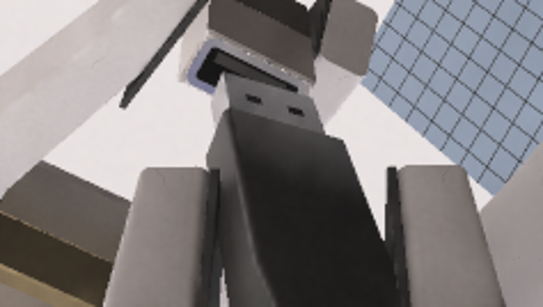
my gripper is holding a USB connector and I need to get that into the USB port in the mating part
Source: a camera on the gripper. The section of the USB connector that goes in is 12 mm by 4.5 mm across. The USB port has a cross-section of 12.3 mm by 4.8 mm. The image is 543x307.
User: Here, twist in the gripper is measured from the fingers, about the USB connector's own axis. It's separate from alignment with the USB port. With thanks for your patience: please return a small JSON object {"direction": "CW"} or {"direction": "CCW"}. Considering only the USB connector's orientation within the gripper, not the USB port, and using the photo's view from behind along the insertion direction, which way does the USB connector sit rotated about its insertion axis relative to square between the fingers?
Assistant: {"direction": "CW"}
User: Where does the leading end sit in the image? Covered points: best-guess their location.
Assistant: (262, 100)
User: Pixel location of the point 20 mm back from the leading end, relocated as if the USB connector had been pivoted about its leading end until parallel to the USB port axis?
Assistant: (265, 191)
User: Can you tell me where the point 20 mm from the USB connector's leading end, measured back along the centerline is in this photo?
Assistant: (285, 186)
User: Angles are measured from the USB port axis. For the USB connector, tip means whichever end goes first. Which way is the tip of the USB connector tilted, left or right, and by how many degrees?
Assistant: Left, 6 degrees
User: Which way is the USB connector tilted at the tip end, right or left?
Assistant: Left
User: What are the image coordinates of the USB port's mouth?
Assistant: (247, 82)
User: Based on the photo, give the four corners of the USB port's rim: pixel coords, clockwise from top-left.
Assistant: (212, 45), (299, 88), (281, 119), (193, 77)
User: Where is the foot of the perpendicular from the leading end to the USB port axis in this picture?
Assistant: (247, 93)
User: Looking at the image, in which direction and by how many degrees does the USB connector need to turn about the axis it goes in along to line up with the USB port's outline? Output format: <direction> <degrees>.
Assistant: clockwise 8
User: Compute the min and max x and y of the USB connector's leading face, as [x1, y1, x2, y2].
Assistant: [209, 70, 313, 130]
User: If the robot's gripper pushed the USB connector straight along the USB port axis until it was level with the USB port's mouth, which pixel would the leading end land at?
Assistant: (261, 90)
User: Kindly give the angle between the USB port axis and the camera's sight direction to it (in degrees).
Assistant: 27
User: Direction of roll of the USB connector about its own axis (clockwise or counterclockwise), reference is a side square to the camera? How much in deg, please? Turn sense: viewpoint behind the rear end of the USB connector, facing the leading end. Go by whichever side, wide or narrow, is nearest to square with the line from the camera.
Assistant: 35° clockwise
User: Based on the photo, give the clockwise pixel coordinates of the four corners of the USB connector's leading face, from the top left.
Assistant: (222, 70), (313, 97), (300, 130), (209, 104)
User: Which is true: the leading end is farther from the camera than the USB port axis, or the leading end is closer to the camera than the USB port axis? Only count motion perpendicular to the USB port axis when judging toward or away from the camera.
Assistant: farther
